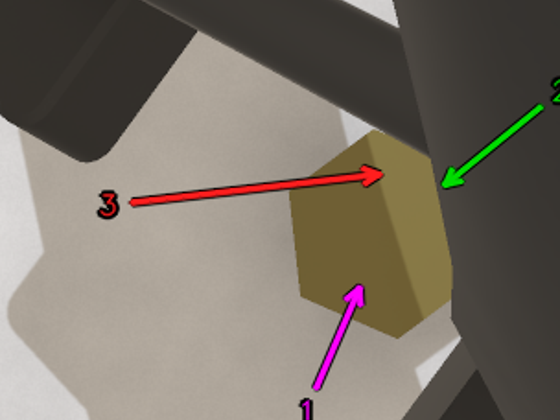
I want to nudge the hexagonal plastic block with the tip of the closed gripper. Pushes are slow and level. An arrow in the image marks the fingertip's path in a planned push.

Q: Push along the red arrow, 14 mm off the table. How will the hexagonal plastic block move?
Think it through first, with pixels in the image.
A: The push goes from (132, 202) to (378, 174).
In the image, it goes mostly right.
The center of mass is at (385, 234).
The push's line passes above the center of mass.
Pushing right, above the center of mass, turns it clockwise.
Answer: It slides, and turns clockwise by about 40° (seen from above).
